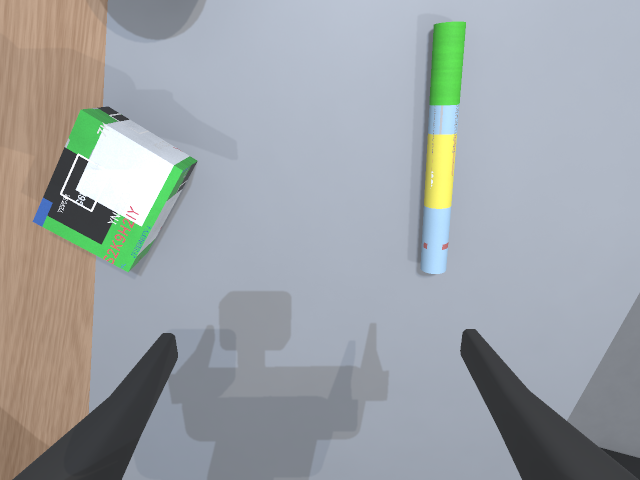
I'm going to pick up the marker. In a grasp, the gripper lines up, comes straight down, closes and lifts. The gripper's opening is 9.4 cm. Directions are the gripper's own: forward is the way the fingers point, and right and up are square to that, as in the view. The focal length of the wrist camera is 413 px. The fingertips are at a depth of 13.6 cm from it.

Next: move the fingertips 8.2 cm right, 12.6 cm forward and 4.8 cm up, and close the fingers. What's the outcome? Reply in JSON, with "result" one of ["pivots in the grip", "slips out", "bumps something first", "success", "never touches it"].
{"result": "success"}

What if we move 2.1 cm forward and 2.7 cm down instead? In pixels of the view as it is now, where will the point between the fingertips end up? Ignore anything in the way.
[319, 370]

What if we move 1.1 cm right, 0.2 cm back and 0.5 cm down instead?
[354, 361]

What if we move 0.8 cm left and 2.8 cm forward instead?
[297, 301]

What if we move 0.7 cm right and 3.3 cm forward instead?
[337, 296]

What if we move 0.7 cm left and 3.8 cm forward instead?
[302, 290]

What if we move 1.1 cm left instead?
[285, 344]

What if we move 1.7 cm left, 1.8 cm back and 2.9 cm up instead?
[253, 290]

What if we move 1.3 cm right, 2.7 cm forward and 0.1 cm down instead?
[351, 303]
